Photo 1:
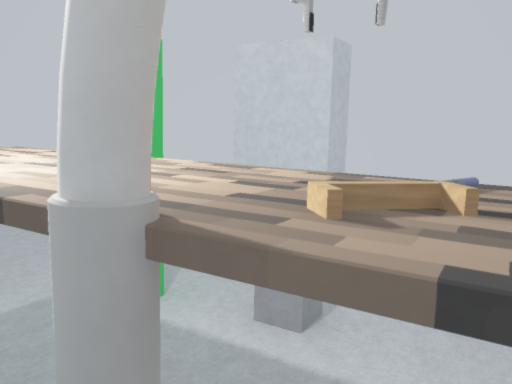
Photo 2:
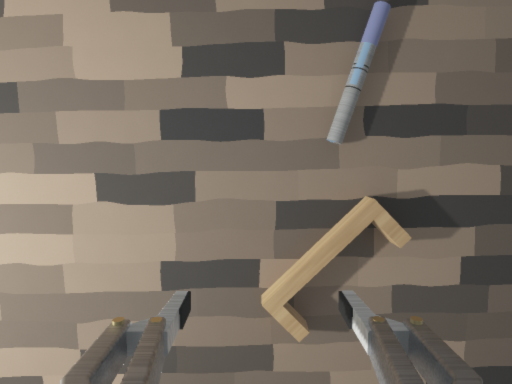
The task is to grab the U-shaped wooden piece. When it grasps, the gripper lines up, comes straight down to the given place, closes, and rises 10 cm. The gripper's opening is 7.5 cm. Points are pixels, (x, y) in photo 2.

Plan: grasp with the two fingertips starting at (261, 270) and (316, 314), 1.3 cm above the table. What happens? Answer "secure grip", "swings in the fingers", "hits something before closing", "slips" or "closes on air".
secure grip
